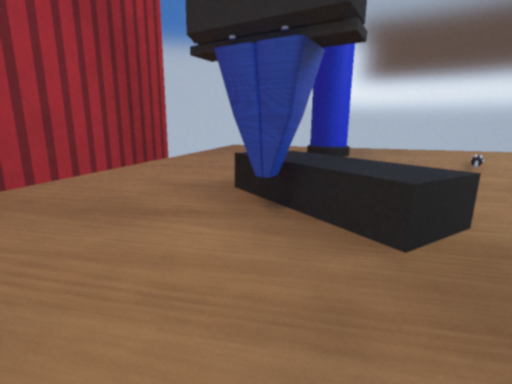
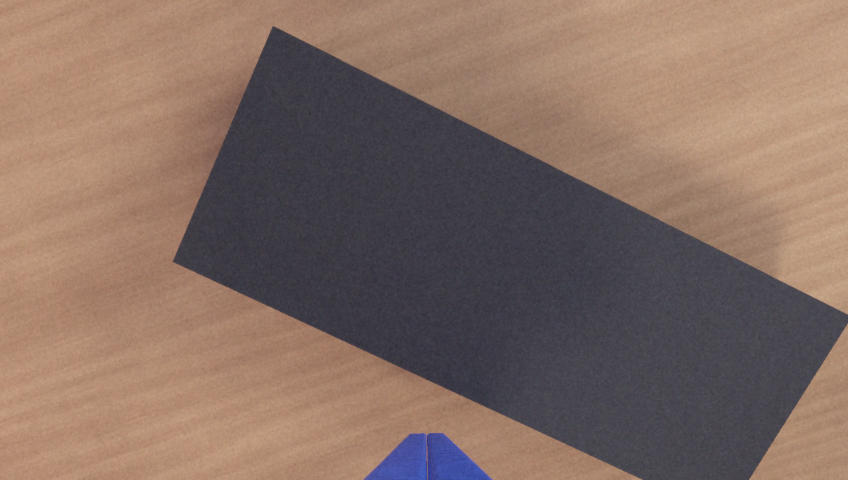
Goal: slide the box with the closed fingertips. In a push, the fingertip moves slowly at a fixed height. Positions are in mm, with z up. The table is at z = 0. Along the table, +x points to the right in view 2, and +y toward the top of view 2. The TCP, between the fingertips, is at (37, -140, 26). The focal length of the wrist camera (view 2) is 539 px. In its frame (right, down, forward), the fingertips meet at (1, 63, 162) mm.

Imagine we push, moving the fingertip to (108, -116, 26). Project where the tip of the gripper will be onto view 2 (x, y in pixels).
(669, 370)

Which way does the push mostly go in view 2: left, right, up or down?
right

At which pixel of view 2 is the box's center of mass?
(505, 275)

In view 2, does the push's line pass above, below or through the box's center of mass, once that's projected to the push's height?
Below it

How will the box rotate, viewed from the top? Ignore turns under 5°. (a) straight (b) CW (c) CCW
c
